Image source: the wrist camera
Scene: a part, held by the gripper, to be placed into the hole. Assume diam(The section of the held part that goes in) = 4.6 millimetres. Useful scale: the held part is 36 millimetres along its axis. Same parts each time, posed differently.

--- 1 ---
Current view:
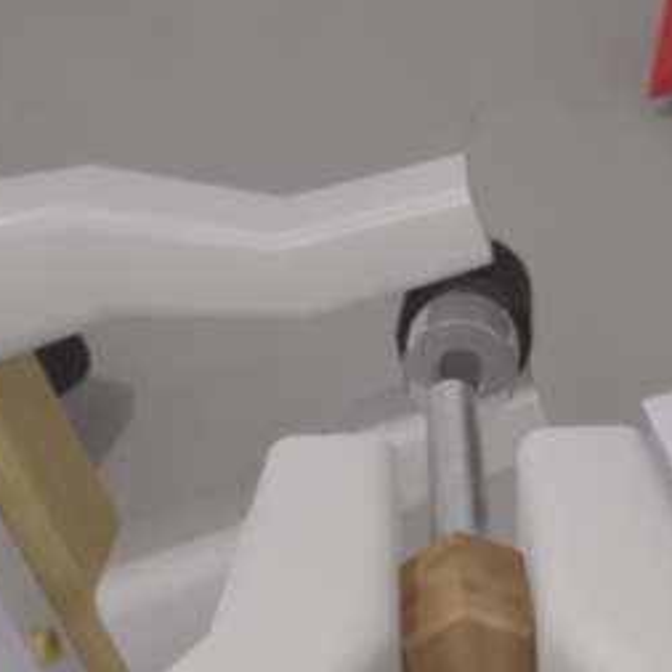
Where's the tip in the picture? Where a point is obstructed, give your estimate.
x=451, y=399

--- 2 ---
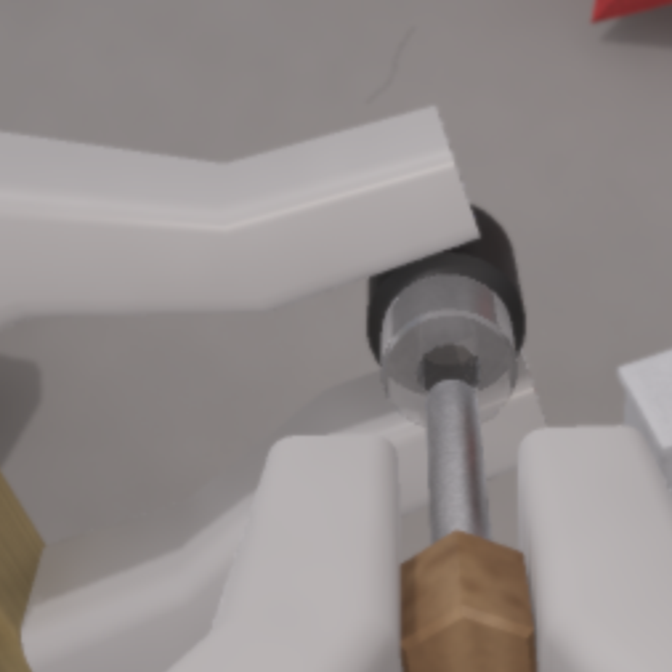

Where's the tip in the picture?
x=451, y=399

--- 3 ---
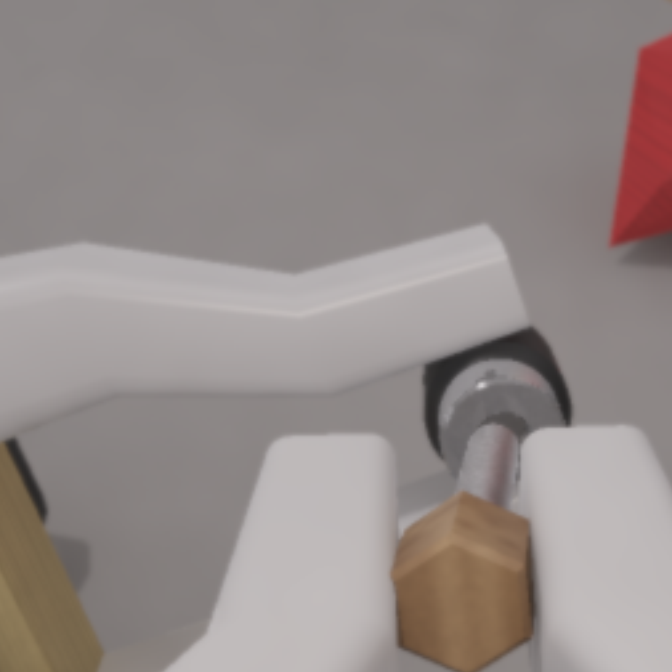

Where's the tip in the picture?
x=493, y=447
